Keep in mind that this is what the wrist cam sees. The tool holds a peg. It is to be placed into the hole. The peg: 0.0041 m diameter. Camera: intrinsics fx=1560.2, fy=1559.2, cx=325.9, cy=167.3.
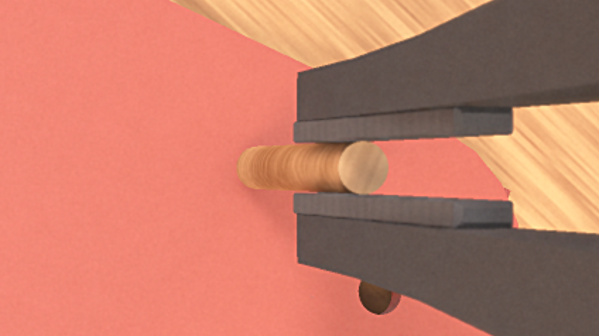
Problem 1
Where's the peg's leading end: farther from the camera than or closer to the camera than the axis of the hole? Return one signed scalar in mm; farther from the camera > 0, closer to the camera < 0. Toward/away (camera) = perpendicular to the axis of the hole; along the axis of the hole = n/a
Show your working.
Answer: Tip at (256, 167), hole at (380, 292)
Gap along the axis ≈ 1.7 mm
Pushed straight in, it lands at (252, 170)
Its miss has a component of 78.5 px closer to the camera
Scale that way ≈ 9.68 px/mm
Offset = 78.5 / 9.68 = 8.1 mm
Answer: -8.1
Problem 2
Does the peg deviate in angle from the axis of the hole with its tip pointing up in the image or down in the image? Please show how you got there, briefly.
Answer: Tip at (256, 167)
30 mm back along its center line: (359, 167)
If it were straight, that would be at (354, 112)
The difference has a component of 53.4 px down in the image
At about 12.74 px/mm, that's 53.4 / 12.74 = 4.2 mm
Its back end leans asin(4.2 / 30) = 8° that way, so its tip points up in the image
Answer: up
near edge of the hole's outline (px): (359, 299)
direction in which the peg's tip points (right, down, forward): [-0.31, 0.00, 0.95]
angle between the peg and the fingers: 0°
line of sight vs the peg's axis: 15°
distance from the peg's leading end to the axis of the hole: 17.5 mm
